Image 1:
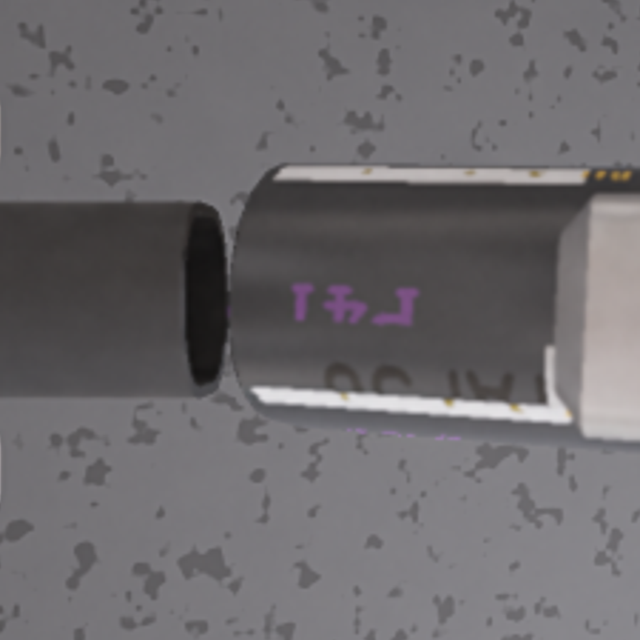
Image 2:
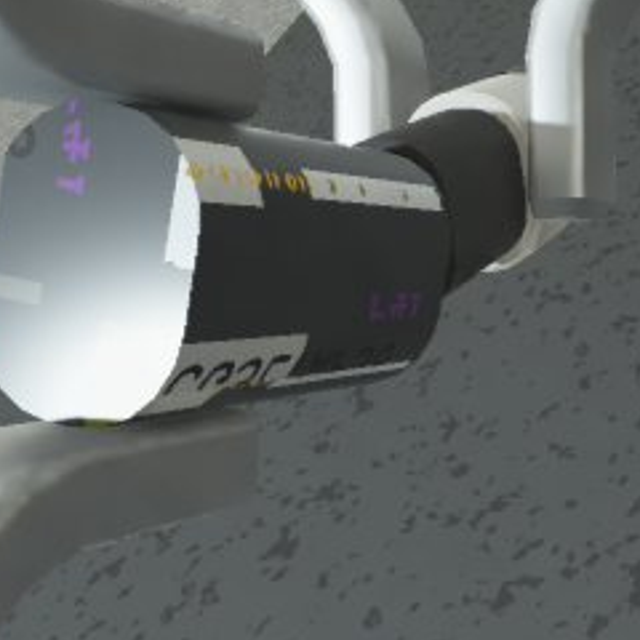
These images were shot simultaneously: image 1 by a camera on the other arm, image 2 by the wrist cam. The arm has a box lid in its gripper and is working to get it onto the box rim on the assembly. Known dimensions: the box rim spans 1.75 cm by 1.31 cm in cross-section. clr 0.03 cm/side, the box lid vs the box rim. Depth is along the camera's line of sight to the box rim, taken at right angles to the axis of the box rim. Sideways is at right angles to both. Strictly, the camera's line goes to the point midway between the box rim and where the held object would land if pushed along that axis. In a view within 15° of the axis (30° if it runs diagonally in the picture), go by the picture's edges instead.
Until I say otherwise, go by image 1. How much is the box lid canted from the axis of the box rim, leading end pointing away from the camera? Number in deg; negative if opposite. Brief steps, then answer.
If it were straight, the box lid would be seen about 83° from end-on
It's seen about 67° from end-on
Its back end leans 83 - 67 = 16° toward the camera, so its leading end points away from the camera
Answer: 16

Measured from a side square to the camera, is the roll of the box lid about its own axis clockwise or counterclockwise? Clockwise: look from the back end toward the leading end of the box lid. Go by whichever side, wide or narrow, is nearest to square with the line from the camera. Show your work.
Across its leading end, its midline runs from [280, 423] to [308, 180]
Square to the camera, that would run from [289, 423] to [300, 176]
So it's rolled about 10° clockwise
Answer: clockwise

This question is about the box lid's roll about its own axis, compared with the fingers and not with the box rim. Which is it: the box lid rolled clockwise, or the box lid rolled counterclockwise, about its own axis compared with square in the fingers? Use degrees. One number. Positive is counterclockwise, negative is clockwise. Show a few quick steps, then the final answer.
Across its leading end, its midline runs from [280, 423] to [308, 180]
Square in the fingers, that would run from [288, 423] to [301, 176]
So it's rolled about 9° clockwise
Answer: -9

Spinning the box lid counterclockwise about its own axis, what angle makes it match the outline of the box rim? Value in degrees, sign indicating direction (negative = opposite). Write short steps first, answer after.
Across its leading end, its midline runs from [280, 423] to [308, 180]
Matched to the box rim, that would run from [289, 423] to [299, 176]
So it's rolled about 11° clockwise
Answer: 11

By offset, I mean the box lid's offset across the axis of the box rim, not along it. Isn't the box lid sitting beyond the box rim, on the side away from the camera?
Yes

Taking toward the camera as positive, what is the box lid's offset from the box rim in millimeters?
-2.2 mm

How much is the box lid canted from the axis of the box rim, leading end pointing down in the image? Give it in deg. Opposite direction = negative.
-2

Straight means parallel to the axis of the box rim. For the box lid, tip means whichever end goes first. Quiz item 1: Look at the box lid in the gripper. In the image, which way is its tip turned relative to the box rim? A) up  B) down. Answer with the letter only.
A
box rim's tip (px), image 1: [206, 299]
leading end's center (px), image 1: [294, 299]
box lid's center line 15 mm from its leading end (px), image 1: [502, 308]
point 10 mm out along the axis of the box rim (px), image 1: [352, 299]
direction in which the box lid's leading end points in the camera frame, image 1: [-0.96, -0.04, 0.29]
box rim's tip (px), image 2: [389, 227]
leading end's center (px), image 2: [364, 265]
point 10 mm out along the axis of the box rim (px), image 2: [338, 255]
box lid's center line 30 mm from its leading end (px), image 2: [130, 263]
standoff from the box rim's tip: 5.8 mm
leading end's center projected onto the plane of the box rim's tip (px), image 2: [393, 249]
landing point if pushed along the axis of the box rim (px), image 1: [212, 299]

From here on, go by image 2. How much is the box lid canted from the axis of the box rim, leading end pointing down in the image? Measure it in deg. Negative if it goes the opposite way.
16

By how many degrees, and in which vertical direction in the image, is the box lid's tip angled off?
16° down
